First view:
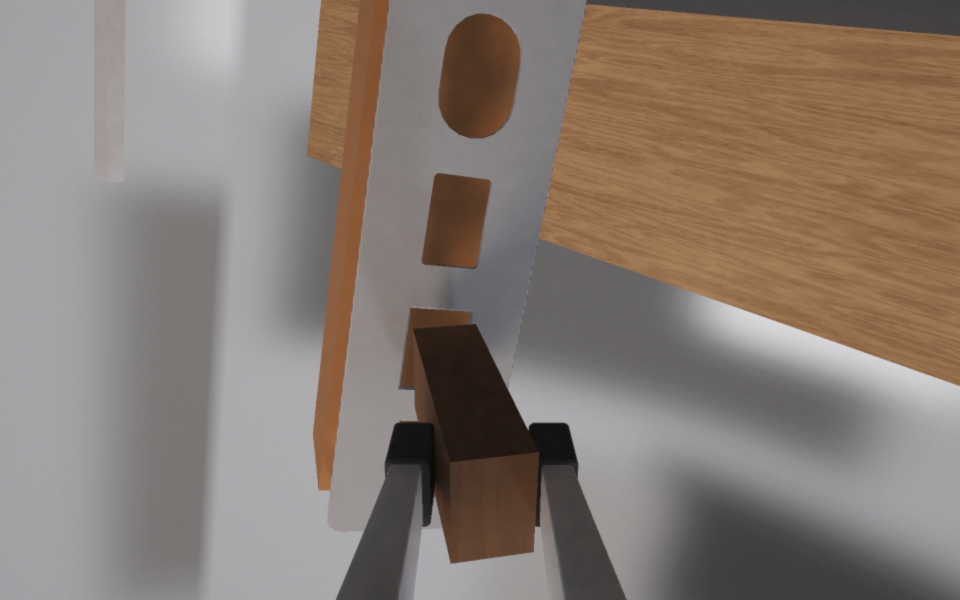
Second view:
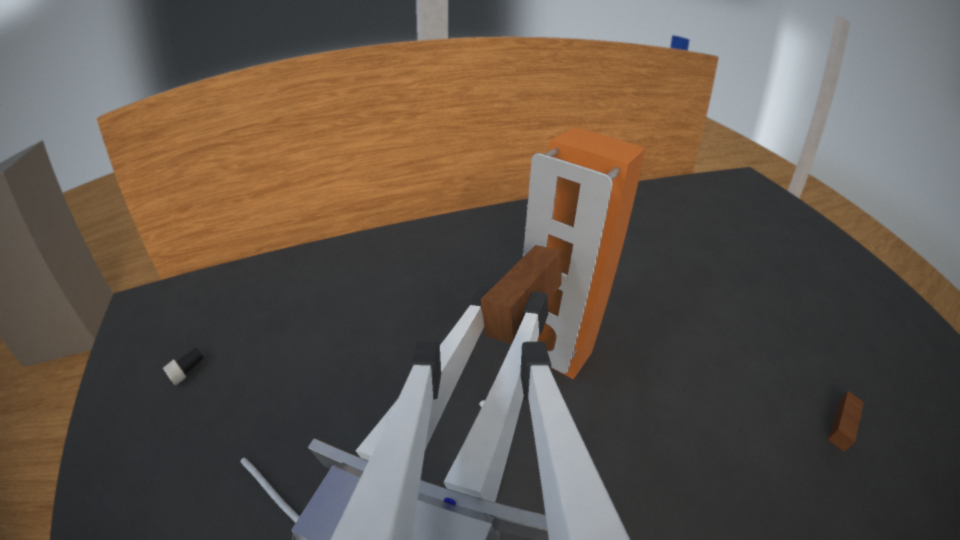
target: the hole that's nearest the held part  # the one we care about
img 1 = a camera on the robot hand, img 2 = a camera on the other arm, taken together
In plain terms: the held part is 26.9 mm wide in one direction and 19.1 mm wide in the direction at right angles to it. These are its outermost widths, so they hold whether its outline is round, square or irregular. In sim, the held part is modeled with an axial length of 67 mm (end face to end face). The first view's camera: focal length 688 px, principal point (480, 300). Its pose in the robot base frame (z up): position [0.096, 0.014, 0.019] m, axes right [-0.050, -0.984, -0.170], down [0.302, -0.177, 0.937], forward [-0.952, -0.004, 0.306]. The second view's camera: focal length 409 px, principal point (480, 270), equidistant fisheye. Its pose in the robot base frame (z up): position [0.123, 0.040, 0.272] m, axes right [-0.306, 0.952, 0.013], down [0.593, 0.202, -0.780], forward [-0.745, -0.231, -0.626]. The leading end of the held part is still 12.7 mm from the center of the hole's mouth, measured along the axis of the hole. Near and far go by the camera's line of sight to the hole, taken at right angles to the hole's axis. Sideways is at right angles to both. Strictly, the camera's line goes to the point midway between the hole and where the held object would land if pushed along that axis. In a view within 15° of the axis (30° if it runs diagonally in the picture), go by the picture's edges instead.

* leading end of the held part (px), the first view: (444, 366)
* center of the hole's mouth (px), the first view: (435, 350)
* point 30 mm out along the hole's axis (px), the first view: (458, 393)
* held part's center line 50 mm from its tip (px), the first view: (477, 462)
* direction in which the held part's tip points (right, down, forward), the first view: [-0.20, -0.37, 0.91]
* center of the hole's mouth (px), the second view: (557, 255)
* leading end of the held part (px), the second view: (548, 264)
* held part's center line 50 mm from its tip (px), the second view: (512, 305)
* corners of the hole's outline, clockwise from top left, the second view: (547, 234), (572, 244), (567, 276), (543, 265)
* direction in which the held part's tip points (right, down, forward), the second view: [0.54, -0.49, 0.68]
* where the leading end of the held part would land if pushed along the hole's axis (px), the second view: (557, 256)
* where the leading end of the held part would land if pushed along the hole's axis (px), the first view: (436, 349)
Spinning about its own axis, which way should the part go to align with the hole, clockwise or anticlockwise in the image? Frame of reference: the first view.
It should go clockwise.
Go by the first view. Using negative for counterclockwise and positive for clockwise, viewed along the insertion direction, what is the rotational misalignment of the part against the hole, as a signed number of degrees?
-10°
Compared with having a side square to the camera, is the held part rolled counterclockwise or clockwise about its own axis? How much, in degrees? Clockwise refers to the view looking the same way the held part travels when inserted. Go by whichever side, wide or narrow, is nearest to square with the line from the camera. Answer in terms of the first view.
clockwise, 16°
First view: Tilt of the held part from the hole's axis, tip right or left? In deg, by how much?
right, 4°
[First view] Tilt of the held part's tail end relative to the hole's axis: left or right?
left
